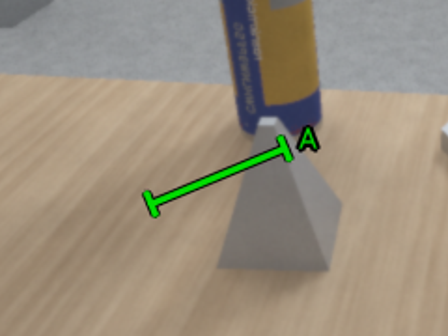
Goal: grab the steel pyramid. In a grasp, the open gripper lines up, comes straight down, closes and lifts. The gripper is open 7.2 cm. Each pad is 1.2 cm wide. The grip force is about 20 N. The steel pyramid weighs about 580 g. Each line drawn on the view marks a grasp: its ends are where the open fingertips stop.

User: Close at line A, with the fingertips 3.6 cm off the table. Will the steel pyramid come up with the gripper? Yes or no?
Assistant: No
